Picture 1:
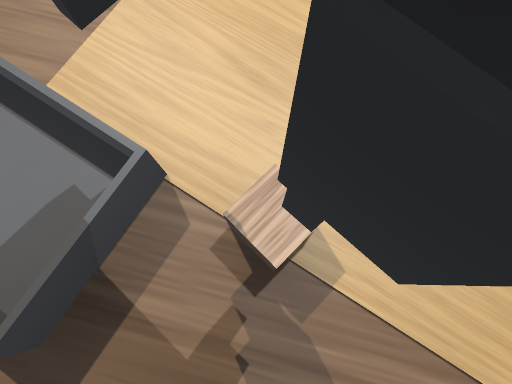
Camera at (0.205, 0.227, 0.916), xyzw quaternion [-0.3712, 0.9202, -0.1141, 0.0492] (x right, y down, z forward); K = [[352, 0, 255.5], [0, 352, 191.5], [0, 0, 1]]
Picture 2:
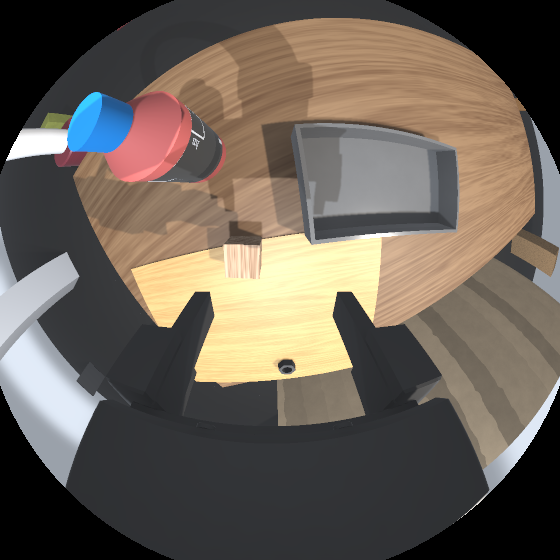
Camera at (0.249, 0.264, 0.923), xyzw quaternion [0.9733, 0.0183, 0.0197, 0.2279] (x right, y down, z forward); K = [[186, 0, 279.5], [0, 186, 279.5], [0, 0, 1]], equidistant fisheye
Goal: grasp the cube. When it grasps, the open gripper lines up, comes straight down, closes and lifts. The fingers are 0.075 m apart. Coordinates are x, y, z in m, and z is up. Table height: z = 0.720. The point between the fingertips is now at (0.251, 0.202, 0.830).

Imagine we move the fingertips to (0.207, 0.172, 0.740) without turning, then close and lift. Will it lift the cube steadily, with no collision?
No.
